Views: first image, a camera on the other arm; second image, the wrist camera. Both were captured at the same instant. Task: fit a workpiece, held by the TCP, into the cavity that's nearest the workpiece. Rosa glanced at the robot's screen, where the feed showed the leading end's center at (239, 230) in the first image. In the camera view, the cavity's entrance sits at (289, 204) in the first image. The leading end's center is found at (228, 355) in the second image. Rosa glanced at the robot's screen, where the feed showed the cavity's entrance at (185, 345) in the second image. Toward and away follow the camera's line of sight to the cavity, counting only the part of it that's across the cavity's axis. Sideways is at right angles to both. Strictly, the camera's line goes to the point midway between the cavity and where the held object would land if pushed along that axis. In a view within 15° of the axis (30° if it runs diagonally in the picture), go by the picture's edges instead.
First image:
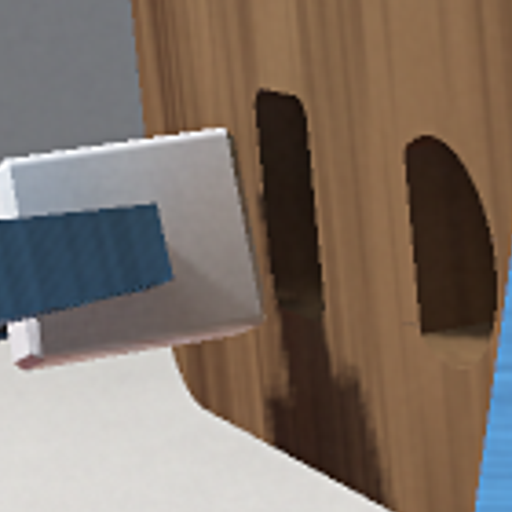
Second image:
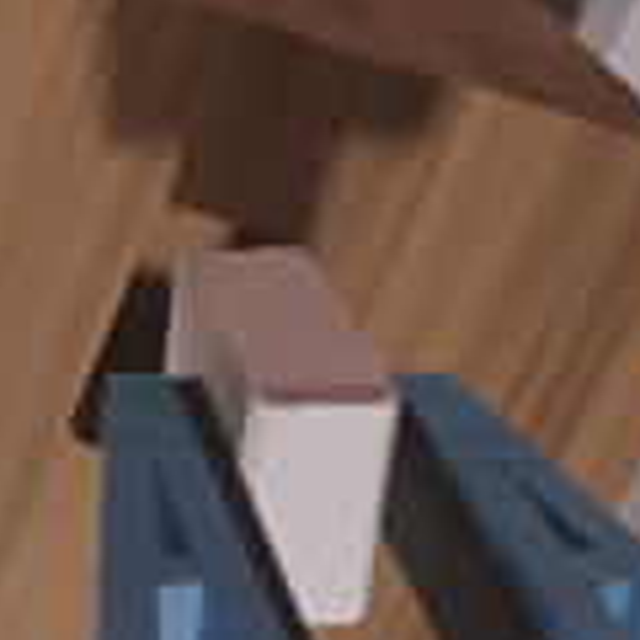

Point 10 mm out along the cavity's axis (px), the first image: (178, 223)
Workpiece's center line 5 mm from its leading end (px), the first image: (182, 240)
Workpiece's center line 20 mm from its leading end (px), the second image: (311, 514)
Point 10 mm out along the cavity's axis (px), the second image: (211, 414)
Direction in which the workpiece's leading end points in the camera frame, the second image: [-0.06, -0.48, 0.87]
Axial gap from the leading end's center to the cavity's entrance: 4.1 mm
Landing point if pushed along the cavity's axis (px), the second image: (216, 329)
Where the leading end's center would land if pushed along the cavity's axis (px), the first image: (283, 223)
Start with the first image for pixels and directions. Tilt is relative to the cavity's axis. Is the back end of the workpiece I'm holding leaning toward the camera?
No.
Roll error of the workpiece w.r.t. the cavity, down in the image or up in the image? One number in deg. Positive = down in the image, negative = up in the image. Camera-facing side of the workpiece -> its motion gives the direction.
-17
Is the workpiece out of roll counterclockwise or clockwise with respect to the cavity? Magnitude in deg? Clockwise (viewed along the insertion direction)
Counterclockwise, 17°
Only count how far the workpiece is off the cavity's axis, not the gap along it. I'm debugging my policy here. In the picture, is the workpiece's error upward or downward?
Downward
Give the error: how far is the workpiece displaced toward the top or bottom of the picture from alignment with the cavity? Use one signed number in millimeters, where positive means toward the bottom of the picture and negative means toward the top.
+1.5 mm
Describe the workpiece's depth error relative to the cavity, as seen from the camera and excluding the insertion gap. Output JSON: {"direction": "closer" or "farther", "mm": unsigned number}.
{"direction": "farther", "mm": 1.9}
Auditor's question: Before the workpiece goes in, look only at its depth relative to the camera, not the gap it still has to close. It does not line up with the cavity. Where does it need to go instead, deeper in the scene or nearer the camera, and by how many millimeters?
Nearer the camera, 1.9 mm
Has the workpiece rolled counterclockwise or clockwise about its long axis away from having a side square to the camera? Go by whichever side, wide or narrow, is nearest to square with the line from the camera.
Counterclockwise
